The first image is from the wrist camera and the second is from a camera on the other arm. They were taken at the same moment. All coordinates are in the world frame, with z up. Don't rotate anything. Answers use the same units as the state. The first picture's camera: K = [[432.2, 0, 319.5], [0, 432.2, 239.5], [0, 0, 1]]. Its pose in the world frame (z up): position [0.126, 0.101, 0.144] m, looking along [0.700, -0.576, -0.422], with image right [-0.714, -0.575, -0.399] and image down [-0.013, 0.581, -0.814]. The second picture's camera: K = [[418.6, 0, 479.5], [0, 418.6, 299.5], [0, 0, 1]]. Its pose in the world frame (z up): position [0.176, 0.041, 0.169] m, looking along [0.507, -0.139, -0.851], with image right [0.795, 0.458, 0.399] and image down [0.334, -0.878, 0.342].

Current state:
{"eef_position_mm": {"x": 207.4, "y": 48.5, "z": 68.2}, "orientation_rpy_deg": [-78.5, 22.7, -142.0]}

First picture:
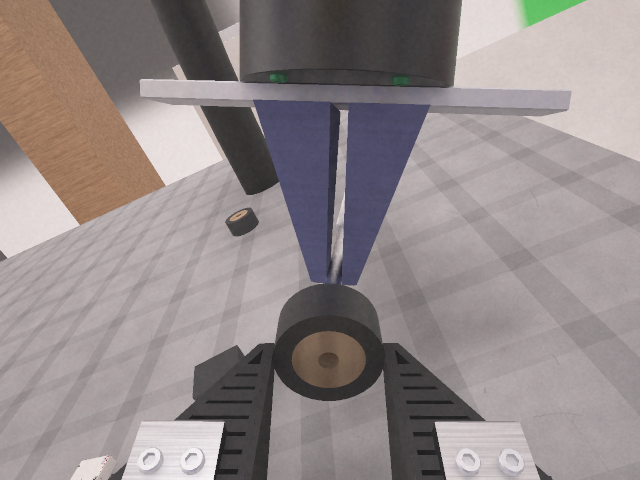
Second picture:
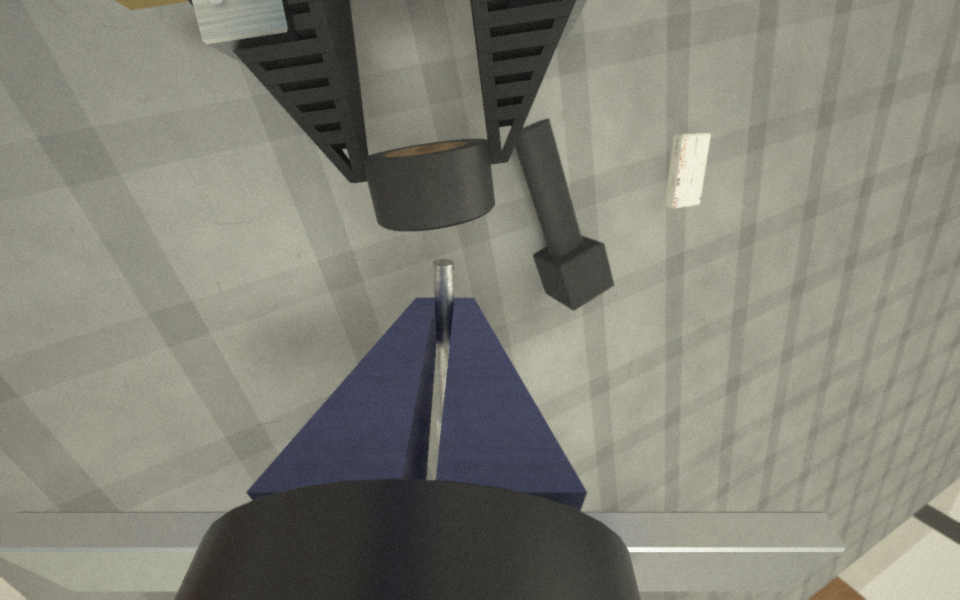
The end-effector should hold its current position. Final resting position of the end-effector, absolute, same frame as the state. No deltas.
{"x": 207.4, "y": 48.5, "z": 68.2}
